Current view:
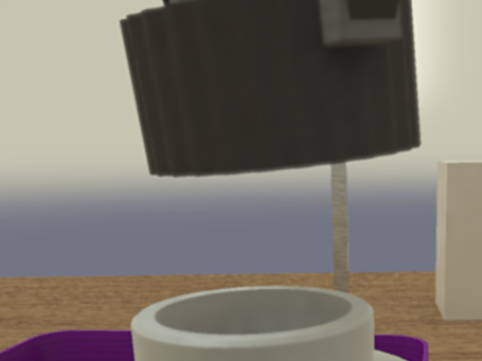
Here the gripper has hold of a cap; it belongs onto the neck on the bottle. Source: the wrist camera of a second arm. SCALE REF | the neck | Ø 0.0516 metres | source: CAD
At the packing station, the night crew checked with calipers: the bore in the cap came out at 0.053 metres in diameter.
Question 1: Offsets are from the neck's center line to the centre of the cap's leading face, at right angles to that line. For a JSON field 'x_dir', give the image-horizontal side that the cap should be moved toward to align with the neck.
left
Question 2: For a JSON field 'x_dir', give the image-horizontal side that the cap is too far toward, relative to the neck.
right
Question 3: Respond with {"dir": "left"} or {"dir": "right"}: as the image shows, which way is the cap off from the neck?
{"dir": "right"}
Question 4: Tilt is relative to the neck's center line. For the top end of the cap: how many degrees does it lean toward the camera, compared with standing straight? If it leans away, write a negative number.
+3°
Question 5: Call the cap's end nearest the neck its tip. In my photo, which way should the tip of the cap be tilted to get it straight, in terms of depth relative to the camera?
Toward the camera
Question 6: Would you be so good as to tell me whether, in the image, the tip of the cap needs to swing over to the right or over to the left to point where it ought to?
It needs to swing 5° over to the left.
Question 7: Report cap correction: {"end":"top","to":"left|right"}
{"end":"top","to":"right"}
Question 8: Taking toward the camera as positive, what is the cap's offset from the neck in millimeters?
-3.5 mm
